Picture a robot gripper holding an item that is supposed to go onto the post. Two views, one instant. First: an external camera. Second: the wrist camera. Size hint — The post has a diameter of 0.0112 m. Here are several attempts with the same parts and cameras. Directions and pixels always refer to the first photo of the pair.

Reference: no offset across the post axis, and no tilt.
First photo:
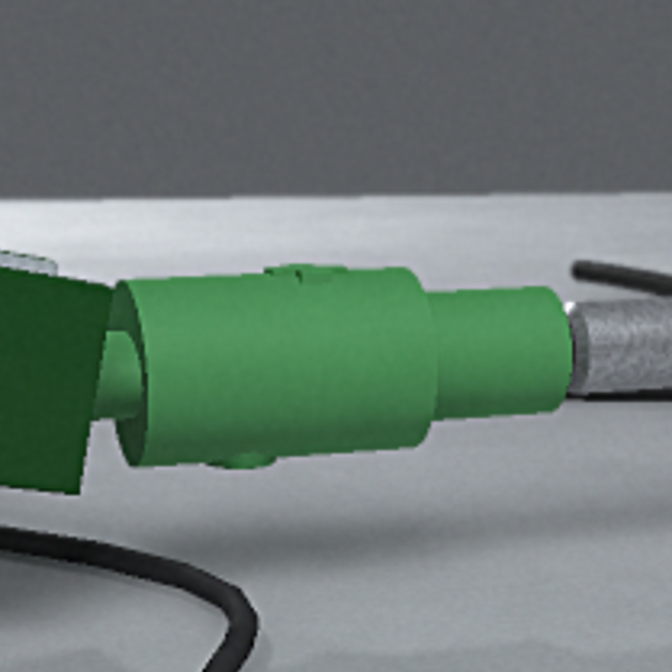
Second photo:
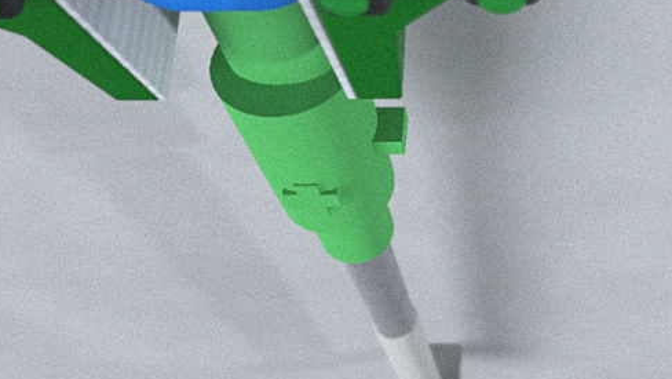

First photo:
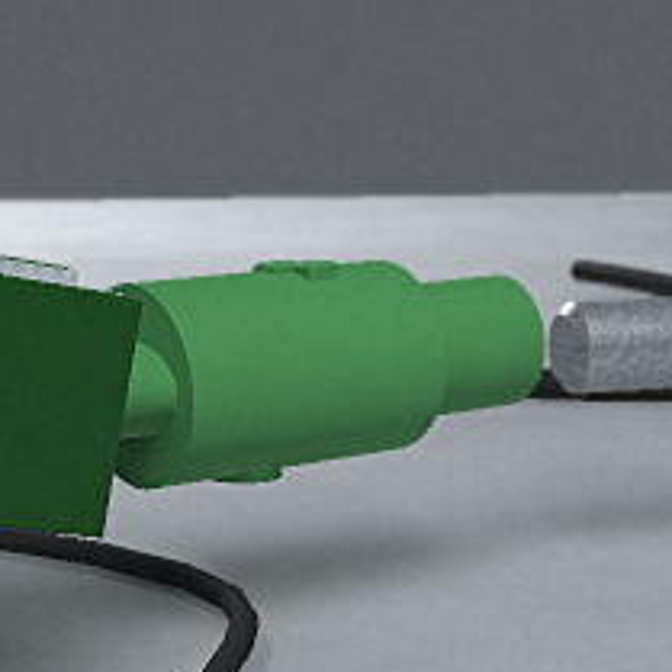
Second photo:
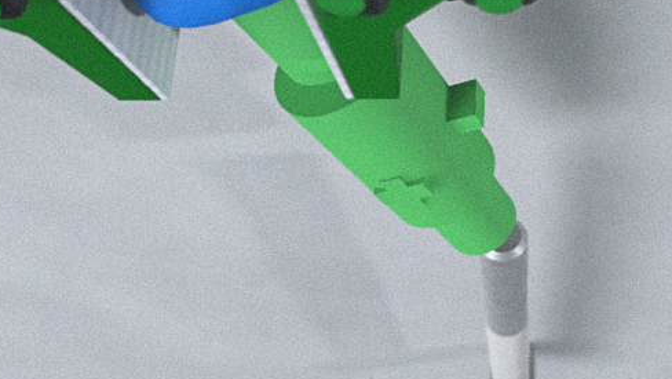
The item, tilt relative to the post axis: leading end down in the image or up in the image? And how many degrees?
Up, 3.0°

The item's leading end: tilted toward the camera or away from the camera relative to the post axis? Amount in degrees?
Away, 20.7°

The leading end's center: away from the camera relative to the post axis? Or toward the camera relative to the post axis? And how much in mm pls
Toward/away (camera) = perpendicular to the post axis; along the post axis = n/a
Toward, 4.2 mm

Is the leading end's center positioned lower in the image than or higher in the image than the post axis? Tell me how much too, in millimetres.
Higher, 1.4 mm

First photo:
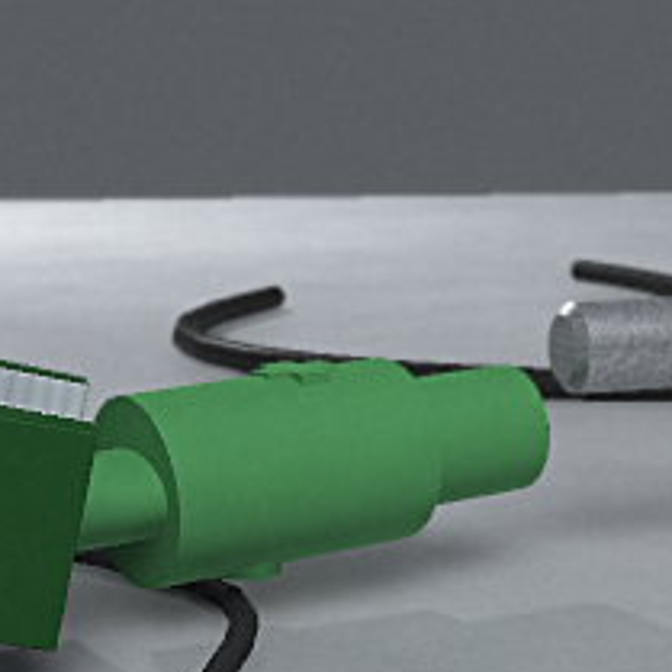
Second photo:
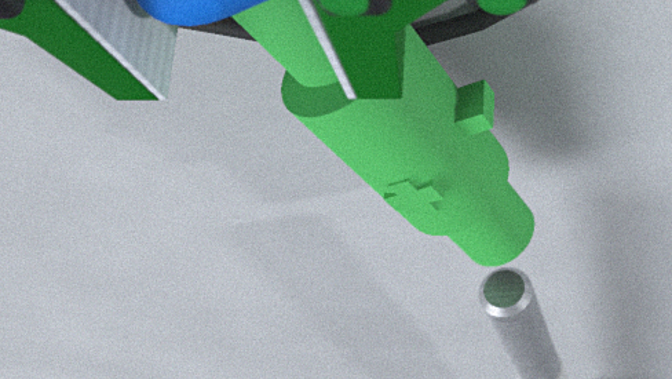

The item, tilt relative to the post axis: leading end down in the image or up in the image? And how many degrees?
Up, 4.5°

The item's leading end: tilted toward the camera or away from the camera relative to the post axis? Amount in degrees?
Away, 14.5°

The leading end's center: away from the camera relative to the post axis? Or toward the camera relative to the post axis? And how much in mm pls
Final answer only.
Away, 1.8 mm

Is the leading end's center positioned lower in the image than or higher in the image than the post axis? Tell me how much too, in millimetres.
Lower, 9.1 mm

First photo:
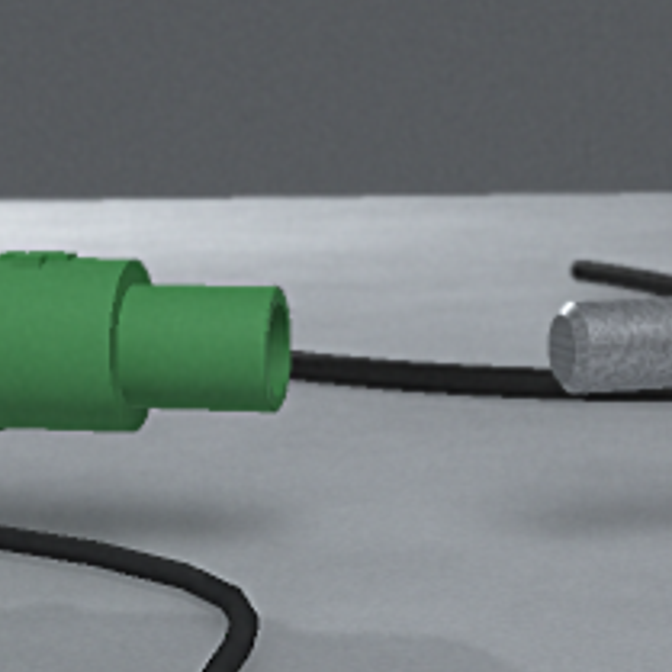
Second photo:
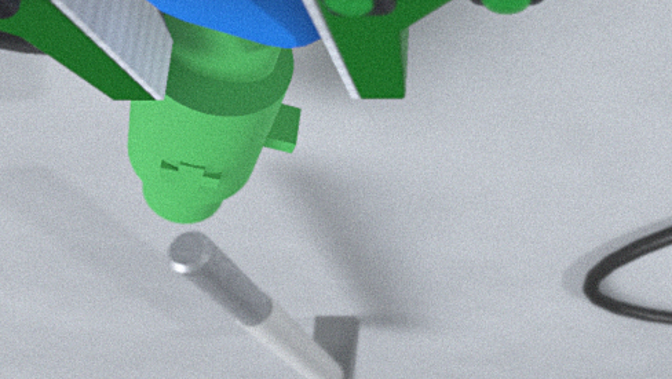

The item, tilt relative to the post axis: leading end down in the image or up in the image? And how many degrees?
Down, 4.8°

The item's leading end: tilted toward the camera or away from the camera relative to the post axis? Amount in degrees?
Toward, 28.5°

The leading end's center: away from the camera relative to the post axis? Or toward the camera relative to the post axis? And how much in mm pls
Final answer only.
Away, 13.3 mm

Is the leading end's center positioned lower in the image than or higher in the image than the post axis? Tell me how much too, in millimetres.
Higher, 1.8 mm

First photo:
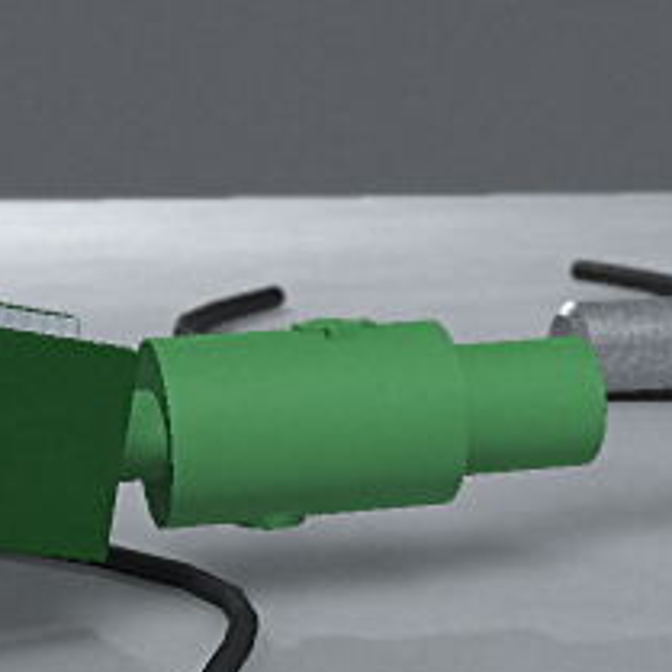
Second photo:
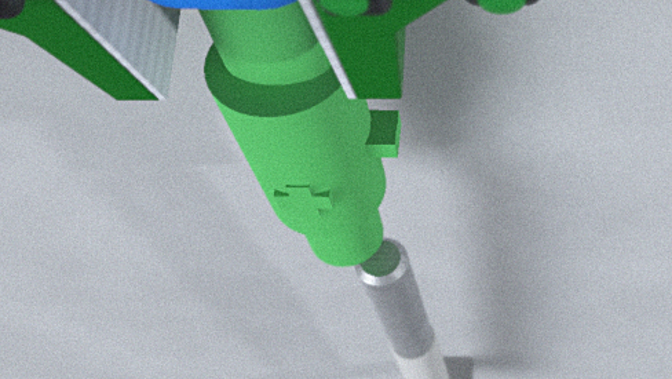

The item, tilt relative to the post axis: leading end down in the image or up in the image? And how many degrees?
Up, 0.6°

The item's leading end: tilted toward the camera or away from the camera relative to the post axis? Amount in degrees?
Toward, 1.8°

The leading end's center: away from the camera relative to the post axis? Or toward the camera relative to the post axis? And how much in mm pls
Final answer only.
Toward, 6.5 mm

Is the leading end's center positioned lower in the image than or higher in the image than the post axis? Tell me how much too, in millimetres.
Lower, 6.4 mm

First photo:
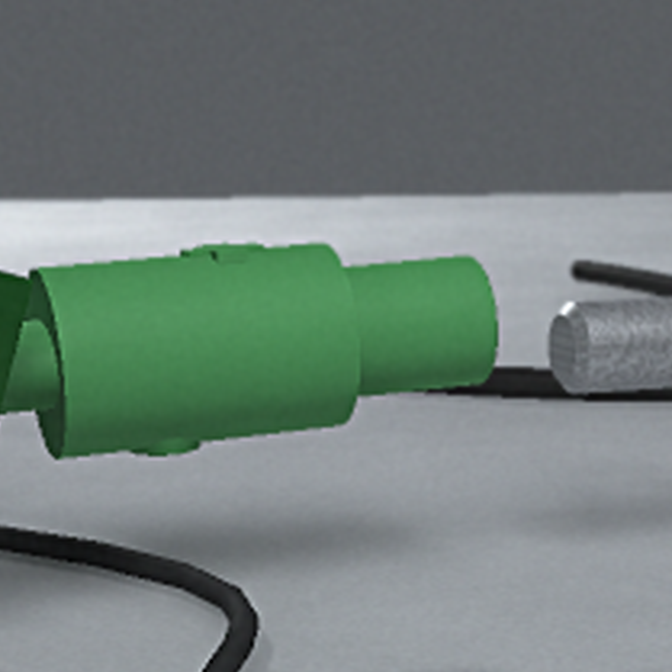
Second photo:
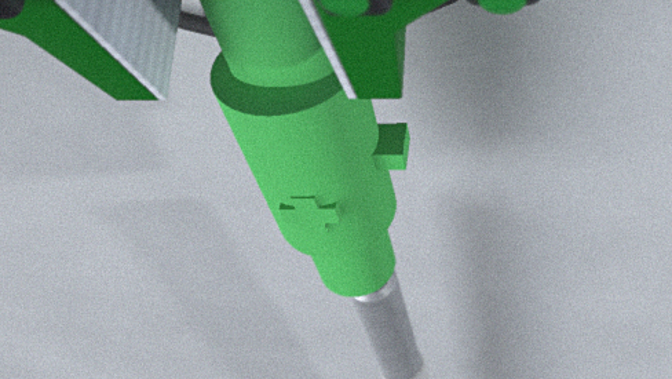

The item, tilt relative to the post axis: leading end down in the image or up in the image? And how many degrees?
Up, 2.7°

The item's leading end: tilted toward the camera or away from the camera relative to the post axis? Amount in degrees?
Away, 0.5°

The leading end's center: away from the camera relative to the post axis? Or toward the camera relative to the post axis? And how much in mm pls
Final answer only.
Toward, 0.5 mm

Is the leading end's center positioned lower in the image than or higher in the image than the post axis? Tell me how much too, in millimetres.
Higher, 4.1 mm
